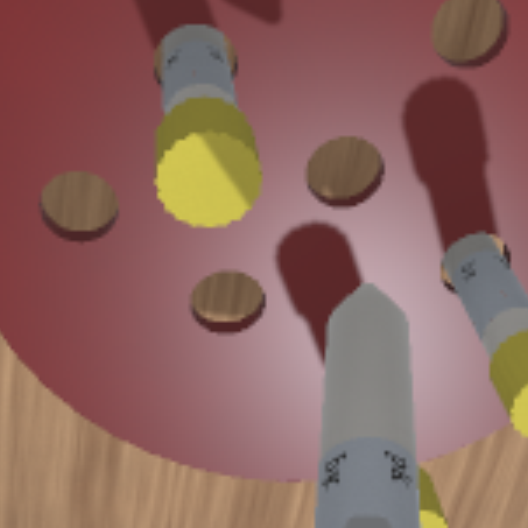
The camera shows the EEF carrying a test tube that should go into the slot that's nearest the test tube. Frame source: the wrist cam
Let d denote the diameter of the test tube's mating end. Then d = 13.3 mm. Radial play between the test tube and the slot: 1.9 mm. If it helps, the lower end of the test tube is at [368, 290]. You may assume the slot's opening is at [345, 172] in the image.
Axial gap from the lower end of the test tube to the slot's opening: 47.2 mm
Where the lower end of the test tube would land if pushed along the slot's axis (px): [325, 172]

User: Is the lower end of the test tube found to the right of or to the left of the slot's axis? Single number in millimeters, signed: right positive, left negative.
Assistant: -3.9

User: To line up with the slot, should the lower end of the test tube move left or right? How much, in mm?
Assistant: Right, 3.9 mm
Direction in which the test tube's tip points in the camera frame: [0.06, -0.32, 0.94]

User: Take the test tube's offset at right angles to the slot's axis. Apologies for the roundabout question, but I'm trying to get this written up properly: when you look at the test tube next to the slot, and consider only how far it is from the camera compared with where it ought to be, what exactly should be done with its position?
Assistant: Move it farther from the camera

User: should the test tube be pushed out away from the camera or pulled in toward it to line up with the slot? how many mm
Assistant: pushed out away from the camera, 1.6 mm

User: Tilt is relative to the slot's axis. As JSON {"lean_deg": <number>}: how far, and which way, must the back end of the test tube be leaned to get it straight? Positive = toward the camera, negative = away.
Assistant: {"lean_deg": -3.8}

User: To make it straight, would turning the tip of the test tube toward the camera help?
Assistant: Yes
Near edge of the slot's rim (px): [332, 139]
